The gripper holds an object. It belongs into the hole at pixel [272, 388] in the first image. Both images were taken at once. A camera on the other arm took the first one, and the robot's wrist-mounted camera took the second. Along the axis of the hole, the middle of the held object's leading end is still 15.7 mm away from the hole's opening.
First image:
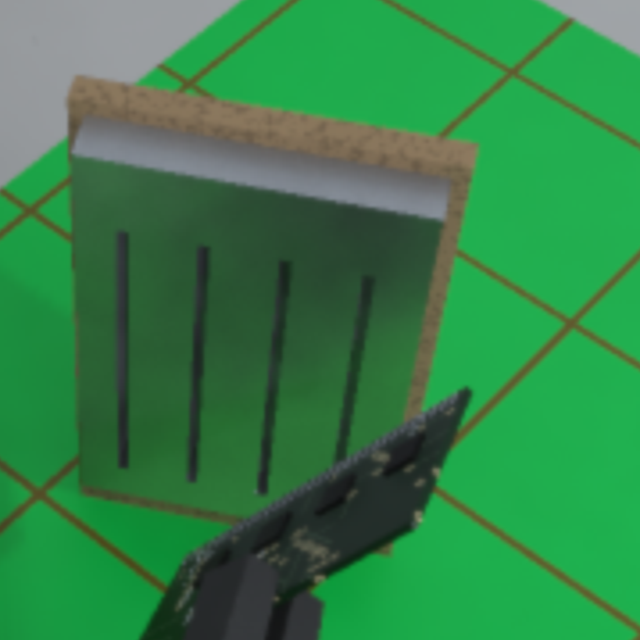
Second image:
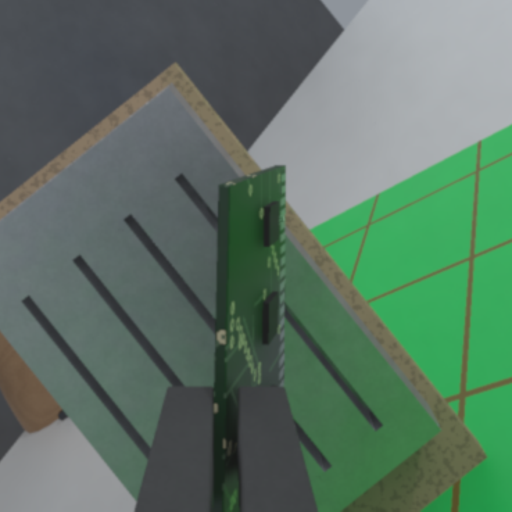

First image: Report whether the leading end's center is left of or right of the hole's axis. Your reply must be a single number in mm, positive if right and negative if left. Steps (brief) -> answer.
Leading end at (320, 478), hole at (272, 388)
Gap along the axis ≈ 15.7 mm
Pushed straight in, it lands at (337, 402)
Its miss has a component of 66.4 px right
Scale that way ≈ 6.05 px/mm
Offset = 66.4 / 6.05 = 11.0 mm
Answer: +11.0

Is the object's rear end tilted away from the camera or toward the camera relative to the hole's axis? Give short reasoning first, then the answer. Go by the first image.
If it were straight, the object would be seen about 55° from end-on
It's seen about 39° from end-on
Its rear end leans 55 - 39 = 16° toward the camera, so its leading end points away from the camera
Answer: Toward

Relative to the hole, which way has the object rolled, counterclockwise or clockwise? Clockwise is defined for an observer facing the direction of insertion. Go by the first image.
Clockwise
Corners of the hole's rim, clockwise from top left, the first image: (279, 263), (292, 265), (267, 494), (256, 492)
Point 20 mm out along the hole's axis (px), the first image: (248, 484)
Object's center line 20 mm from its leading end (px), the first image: (284, 551)
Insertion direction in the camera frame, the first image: [0.23, -0.80, 0.55]
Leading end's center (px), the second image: (280, 352)
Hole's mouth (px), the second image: (227, 342)
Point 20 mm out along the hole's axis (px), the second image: (228, 403)
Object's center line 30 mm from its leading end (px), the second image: (231, 432)
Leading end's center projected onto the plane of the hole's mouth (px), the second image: (273, 310)
